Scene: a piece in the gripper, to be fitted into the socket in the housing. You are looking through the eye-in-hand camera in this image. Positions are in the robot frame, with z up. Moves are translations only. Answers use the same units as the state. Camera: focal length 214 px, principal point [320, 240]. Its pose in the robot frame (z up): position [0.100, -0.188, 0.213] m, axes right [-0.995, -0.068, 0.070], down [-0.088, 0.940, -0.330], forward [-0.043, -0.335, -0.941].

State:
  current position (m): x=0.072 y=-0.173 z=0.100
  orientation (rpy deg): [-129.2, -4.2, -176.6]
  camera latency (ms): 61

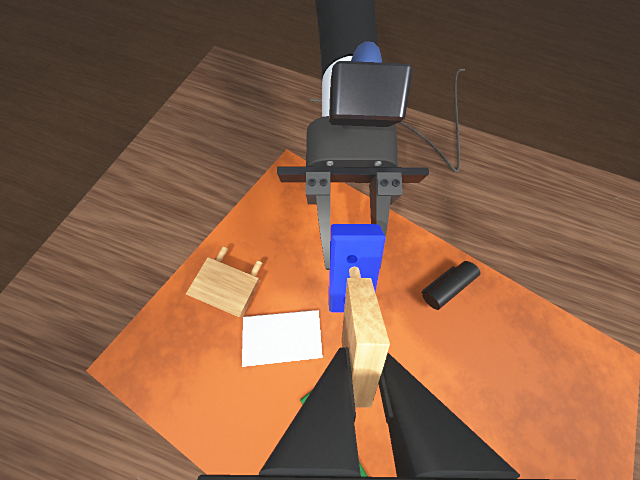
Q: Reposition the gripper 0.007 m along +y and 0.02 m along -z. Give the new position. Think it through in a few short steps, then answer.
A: Now at x=0.072 y=-0.173 z=0.100
Move by x=0.000 y=0.007 z=-0.020
x: 0.072 + 0.000 = 0.072
y: -0.173 + 0.007 = -0.166
z: 0.100 - 0.020 = 0.080
So: x=0.072 y=-0.166 z=0.080
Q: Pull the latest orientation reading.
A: [-129.2, -4.2, -176.6]
